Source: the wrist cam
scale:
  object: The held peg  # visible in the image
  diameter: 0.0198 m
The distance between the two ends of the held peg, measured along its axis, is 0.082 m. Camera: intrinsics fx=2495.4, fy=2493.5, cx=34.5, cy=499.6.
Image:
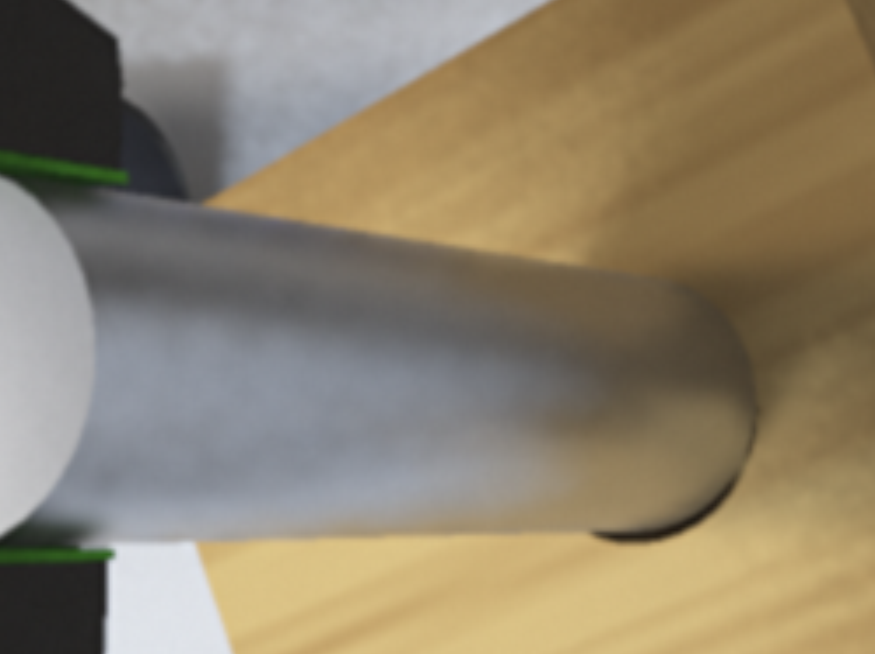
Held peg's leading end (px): [634, 403]
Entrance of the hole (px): [633, 415]
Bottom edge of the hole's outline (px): [624, 543]
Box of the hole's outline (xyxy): [517, 287, 756, 544]
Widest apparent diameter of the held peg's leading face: 255 px
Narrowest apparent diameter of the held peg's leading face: 235 px
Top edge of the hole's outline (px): [642, 287]
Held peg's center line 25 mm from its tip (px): [477, 393]
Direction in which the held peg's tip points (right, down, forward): [0.62, 0.00, 0.78]

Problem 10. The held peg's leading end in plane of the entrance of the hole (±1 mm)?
Yes
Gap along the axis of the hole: 0.2 mm
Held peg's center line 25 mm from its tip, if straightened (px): [477, 393]
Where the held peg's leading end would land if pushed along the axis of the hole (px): [634, 403]

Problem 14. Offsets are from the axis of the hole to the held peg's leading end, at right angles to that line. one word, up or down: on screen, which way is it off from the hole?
up

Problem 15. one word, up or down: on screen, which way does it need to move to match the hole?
down
